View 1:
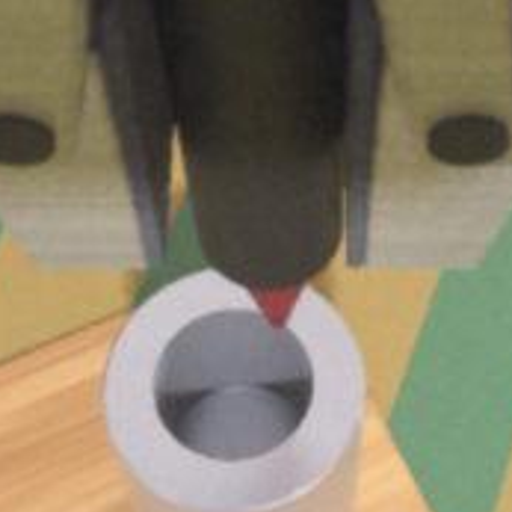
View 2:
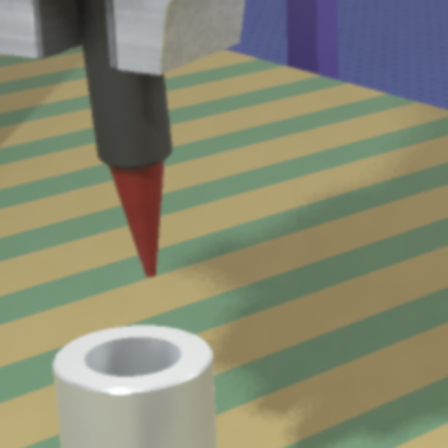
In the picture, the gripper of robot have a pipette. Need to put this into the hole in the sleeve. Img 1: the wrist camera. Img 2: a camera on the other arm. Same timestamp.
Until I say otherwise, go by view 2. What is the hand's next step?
Tilt the pipette's back end 3 deg right and 4 deg farther from the camera, pivoting on its tip. Shift the pipette 3.9 mm left and 3.2 mm farther from the camera. Then push it straight in.
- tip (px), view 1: [278, 318]
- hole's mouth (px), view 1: [233, 382]
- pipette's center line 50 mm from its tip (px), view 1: [255, 43]
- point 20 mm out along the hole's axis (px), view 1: [223, 297]
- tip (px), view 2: [150, 275]
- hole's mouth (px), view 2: [133, 356]
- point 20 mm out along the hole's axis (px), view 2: [125, 249]
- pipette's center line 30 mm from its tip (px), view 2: [129, 106]
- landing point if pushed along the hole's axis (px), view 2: [156, 362]
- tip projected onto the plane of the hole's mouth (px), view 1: [282, 385]

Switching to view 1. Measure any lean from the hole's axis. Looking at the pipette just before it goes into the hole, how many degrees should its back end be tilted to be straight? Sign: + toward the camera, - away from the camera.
-5°

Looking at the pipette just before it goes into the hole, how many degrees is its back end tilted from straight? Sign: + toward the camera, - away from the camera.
+5°
